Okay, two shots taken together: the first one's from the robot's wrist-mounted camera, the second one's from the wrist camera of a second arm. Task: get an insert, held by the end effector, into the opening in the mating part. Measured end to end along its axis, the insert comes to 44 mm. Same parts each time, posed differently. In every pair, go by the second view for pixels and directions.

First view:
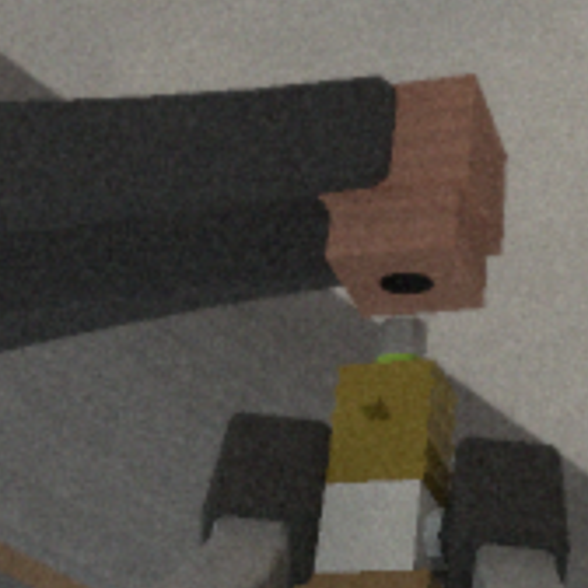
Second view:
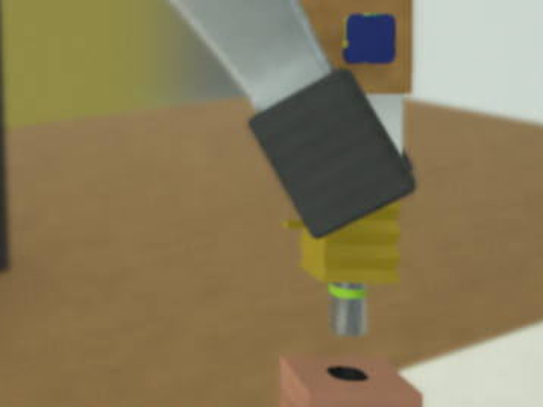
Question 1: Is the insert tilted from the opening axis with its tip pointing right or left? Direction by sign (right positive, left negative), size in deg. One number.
0

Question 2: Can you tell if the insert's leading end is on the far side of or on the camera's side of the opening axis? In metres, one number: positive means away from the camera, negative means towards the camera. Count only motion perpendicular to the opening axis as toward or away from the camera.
0.0002

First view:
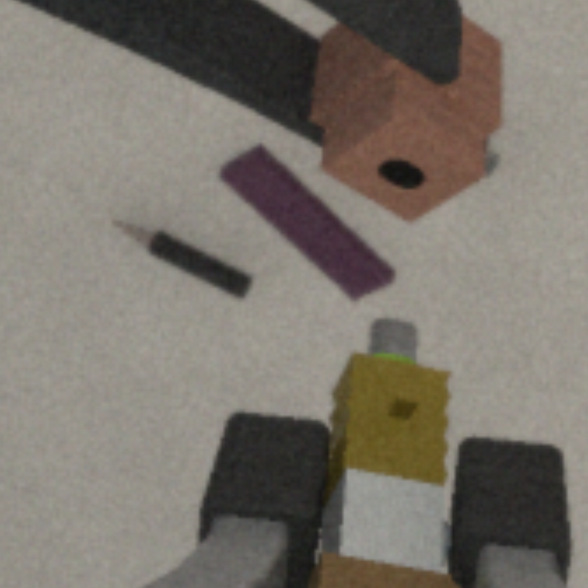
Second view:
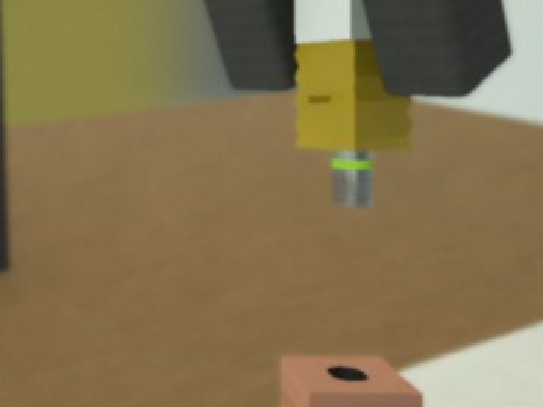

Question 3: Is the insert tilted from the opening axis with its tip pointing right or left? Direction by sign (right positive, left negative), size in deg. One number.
1

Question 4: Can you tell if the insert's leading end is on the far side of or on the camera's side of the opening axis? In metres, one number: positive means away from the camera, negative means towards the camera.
0.0013

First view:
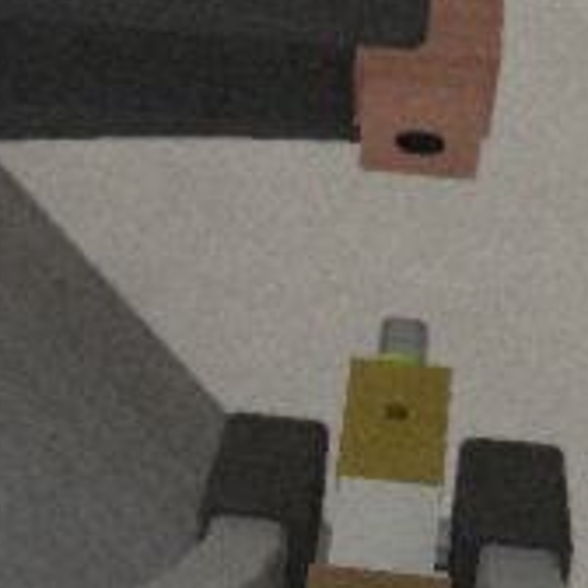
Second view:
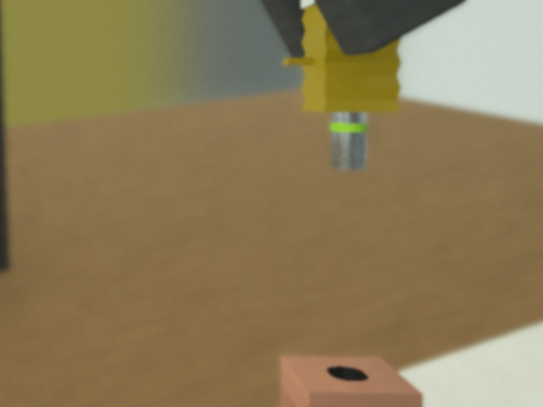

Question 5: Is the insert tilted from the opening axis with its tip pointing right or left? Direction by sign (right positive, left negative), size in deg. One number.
0

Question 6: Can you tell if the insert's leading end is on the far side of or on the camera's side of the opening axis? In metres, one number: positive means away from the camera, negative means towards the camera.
0.0002
